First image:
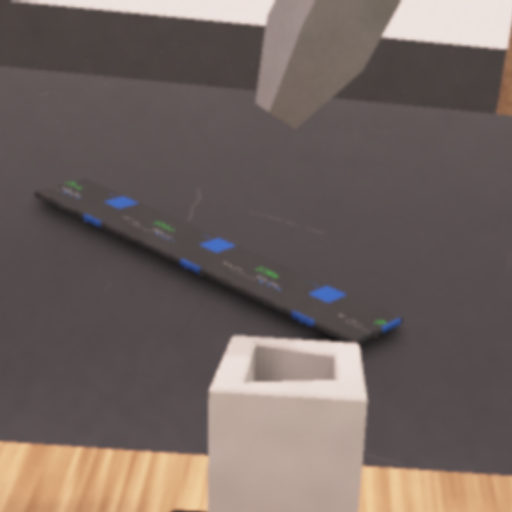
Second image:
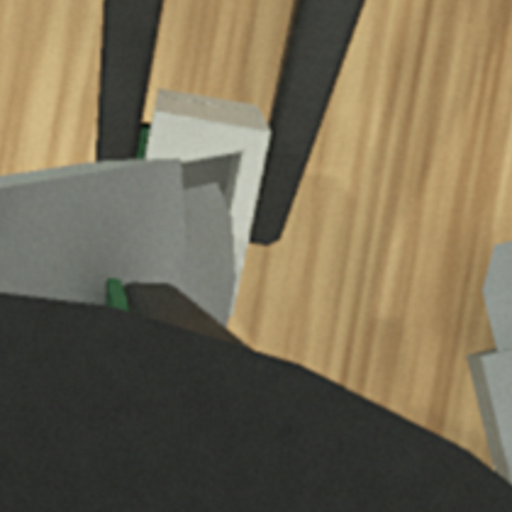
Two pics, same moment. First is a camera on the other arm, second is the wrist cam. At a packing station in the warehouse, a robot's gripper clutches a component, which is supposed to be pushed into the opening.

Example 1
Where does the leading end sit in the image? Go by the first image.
[276, 116]
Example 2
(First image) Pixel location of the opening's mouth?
[292, 363]
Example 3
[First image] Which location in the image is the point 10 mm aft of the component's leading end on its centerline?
[318, 39]
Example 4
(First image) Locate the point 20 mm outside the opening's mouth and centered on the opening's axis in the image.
[299, 208]
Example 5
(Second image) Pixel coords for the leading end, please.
[221, 248]
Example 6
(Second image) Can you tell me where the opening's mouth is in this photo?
[194, 216]
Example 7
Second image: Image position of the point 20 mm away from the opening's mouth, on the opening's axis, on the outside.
[195, 241]
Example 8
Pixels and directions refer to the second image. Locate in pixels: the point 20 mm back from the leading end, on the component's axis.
[154, 269]
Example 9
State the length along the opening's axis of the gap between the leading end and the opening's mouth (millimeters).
30.6 mm
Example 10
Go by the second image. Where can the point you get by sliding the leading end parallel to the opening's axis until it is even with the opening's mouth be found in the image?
[216, 209]
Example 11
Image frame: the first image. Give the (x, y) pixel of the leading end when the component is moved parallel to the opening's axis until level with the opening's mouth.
[267, 364]
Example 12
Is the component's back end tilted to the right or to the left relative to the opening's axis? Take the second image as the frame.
left
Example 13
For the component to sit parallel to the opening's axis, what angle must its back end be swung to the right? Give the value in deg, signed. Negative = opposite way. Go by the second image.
28
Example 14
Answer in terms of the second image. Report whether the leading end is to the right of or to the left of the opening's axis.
right
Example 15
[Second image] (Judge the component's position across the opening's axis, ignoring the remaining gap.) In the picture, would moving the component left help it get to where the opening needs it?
Yes
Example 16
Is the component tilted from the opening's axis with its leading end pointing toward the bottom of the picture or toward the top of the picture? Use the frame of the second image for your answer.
down
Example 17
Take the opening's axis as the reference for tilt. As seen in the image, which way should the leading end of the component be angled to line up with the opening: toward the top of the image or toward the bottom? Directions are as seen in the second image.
top
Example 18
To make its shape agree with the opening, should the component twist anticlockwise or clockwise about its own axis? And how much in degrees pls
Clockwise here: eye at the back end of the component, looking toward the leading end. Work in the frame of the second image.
clockwise, 16 deg
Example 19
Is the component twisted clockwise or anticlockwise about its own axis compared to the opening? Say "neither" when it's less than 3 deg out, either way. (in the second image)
anticlockwise
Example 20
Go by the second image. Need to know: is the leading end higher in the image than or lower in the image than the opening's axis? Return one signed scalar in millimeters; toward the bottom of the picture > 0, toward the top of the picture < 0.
-1.2
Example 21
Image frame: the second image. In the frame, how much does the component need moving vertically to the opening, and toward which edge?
1.2 mm, toward the bottom edge
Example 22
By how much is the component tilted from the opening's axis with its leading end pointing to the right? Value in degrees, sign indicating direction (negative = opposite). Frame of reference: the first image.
-28
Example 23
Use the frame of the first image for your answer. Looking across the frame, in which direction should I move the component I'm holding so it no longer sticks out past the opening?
To the right.
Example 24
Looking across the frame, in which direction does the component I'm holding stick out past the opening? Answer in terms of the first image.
To the left.
